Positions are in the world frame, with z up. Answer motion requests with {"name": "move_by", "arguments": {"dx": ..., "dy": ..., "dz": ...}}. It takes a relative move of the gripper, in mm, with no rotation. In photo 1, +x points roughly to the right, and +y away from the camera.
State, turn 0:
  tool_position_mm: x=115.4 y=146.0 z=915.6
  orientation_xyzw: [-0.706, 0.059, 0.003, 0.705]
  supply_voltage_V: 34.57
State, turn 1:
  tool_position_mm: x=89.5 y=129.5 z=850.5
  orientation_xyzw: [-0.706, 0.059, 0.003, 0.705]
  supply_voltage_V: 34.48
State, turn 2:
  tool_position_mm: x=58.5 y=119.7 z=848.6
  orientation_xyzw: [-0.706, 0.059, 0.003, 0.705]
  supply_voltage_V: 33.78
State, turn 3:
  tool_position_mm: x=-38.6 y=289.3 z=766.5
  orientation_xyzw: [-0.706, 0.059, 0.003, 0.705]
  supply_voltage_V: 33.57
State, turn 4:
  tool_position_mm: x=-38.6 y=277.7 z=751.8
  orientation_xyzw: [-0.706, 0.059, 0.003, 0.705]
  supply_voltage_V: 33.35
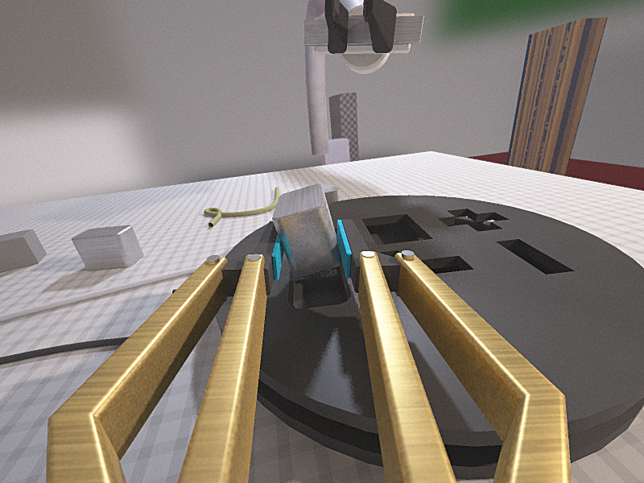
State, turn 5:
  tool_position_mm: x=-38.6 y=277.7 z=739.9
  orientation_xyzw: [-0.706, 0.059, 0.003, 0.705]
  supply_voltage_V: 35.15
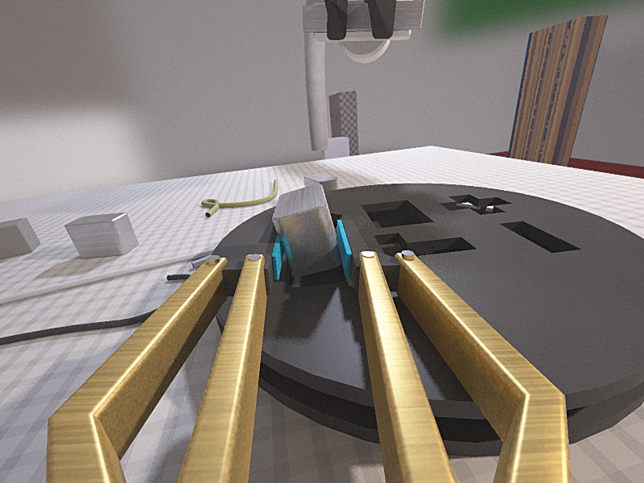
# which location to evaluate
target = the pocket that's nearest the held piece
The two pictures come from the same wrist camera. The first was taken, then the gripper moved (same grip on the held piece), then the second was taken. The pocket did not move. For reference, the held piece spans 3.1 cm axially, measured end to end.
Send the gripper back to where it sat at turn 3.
{"name": "move_by", "arguments": {"dx": 0.0, "dy": 11.6, "dz": 26.6}}
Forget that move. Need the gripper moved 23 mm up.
{"name": "move_by", "arguments": {"dx": 0.0, "dy": 0.0, "dz": 23.0}}
